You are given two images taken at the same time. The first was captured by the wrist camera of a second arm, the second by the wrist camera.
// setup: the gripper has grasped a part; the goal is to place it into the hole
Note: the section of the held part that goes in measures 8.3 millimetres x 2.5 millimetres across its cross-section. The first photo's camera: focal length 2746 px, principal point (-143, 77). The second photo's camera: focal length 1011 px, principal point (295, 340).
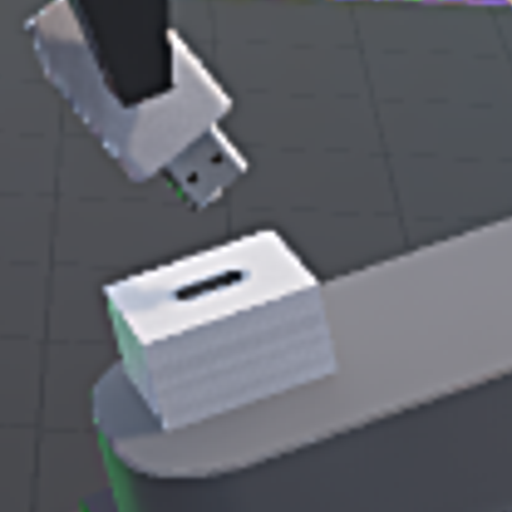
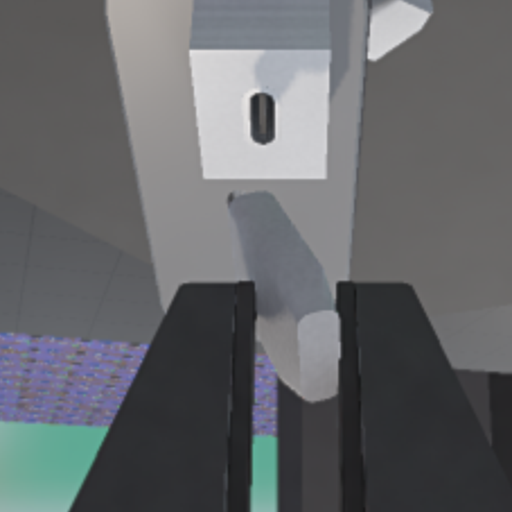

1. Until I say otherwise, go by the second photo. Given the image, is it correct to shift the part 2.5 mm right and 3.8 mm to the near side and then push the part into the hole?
Not yet. Swing the part's rear end 17 degrees left and 24 degrees to the far side, pivoting on its tip. Then make that move, and guide it straight in.
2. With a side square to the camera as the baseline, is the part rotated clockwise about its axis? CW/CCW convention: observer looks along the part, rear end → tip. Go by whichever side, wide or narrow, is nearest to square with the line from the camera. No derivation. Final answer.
yes
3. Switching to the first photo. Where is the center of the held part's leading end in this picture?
(220, 189)
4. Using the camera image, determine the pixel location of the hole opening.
(208, 285)
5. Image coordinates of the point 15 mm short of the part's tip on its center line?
(140, 92)
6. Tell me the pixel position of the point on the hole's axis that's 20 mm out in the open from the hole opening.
(172, 140)
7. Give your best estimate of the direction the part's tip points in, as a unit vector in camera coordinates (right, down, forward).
[0.64, 0.77, 0.08]
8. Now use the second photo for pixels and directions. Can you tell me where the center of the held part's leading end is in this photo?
(238, 220)
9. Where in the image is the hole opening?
(262, 118)
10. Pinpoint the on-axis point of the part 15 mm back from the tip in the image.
(275, 282)
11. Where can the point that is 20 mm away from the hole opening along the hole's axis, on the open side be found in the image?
(259, 246)
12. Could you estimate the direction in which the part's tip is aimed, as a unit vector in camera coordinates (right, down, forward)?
[-0.31, -0.54, 0.78]
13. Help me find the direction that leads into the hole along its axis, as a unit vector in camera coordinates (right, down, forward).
[0.00, -0.84, 0.54]
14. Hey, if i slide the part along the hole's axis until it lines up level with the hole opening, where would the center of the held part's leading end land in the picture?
(242, 139)
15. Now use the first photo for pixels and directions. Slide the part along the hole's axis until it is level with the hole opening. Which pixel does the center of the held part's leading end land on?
(244, 284)
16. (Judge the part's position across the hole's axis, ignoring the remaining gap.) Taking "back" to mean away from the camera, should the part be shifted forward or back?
back
